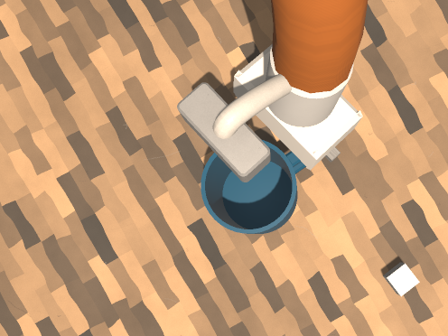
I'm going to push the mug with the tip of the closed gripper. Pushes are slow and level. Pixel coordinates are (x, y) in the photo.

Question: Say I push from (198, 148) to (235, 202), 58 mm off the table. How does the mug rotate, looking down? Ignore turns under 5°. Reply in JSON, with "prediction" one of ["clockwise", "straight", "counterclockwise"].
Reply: {"prediction": "counterclockwise"}
